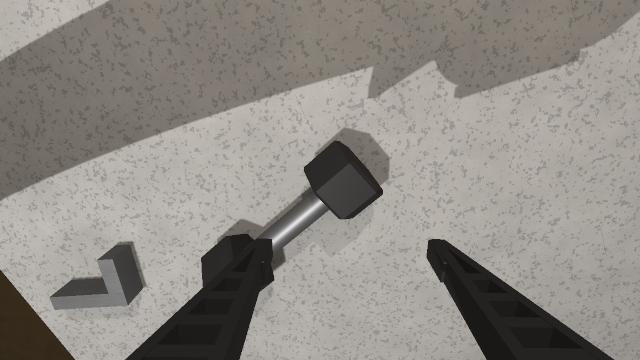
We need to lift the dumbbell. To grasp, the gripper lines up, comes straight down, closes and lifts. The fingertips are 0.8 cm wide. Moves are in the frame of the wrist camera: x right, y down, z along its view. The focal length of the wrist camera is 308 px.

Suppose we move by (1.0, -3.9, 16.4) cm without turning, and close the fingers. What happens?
A finger hits the dumbbell on the way in.

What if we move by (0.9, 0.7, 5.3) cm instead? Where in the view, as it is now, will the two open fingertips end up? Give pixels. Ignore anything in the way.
(303, 238) and (410, 239)

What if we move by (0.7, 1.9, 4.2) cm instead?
(297, 265) and (412, 266)

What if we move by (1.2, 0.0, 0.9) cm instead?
(304, 243) and (448, 244)

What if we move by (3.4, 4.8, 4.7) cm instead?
(347, 316) and (459, 317)
